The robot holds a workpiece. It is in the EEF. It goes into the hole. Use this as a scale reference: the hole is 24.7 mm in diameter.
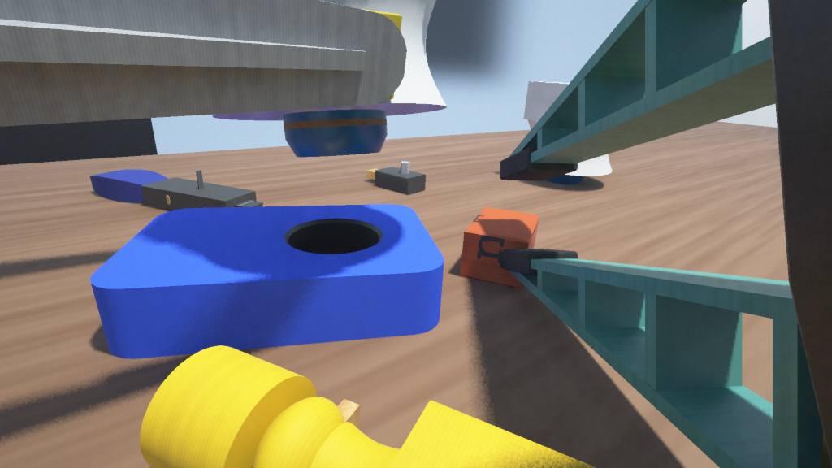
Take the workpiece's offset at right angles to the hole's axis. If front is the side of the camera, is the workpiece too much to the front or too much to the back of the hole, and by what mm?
Too much to the front, 4.7 mm.

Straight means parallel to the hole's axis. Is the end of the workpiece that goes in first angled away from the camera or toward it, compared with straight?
toward

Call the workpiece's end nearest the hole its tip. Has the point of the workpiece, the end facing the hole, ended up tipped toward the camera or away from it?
Toward the camera

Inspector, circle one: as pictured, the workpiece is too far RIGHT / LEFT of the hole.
Right

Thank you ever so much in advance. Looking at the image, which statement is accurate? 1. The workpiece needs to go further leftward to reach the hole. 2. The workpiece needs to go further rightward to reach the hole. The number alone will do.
1

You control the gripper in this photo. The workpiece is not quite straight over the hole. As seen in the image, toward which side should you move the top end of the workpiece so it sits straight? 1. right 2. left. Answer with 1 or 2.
1

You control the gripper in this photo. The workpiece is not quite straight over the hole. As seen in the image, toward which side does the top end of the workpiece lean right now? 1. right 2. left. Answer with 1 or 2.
2

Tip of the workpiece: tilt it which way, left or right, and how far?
4° to the left
